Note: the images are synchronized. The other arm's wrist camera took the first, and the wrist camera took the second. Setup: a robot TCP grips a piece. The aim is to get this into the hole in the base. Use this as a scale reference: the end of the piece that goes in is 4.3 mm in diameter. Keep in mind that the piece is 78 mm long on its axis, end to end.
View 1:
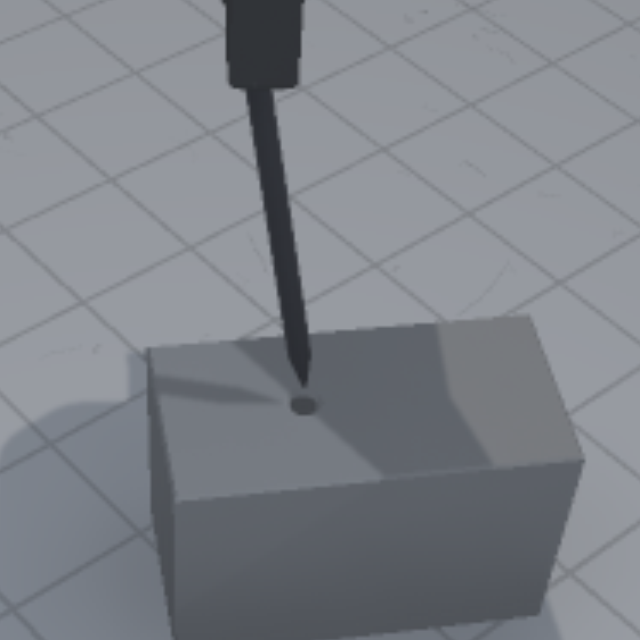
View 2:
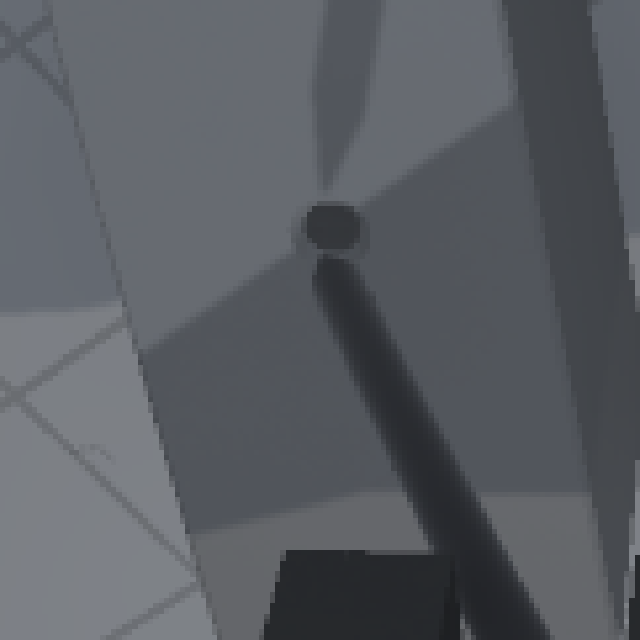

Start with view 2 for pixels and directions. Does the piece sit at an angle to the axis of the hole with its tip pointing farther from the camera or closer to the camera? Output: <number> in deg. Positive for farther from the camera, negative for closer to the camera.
16

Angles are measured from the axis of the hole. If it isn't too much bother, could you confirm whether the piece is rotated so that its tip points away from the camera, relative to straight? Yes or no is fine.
Yes

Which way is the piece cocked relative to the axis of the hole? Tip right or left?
Left
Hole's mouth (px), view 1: (303, 401)
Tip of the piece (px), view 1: (304, 387)
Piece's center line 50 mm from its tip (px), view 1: (260, 102)
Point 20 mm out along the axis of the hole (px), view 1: (310, 317)
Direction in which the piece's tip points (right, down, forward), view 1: [0.13, 0.82, 0.56]
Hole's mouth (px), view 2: (330, 234)
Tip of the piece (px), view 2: (323, 256)
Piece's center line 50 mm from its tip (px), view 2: (458, 531)
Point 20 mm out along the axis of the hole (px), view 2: (289, 372)
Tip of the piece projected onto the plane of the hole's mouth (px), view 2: (330, 234)
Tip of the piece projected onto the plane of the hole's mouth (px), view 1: (303, 401)

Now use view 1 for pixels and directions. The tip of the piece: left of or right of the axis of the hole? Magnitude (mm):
0 mm

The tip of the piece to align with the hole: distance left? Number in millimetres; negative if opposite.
0

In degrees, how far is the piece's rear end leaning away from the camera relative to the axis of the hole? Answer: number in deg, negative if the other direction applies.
18

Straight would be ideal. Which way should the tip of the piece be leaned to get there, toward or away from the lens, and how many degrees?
Away from the lens, 18°
